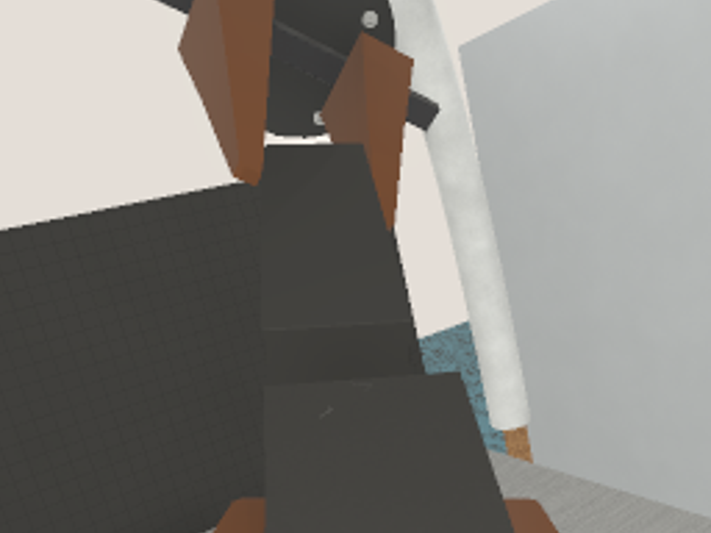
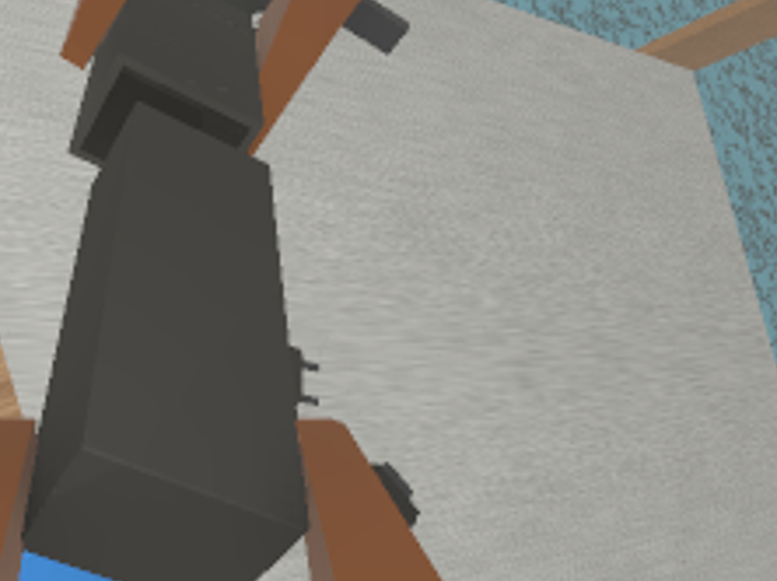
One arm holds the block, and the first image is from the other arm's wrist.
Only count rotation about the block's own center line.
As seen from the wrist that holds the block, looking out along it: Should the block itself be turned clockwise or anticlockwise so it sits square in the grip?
anticlockwise
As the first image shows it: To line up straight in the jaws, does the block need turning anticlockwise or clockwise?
clockwise
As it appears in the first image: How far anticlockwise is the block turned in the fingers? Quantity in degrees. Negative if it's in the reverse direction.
27
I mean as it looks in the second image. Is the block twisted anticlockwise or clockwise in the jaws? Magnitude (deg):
clockwise, 27°
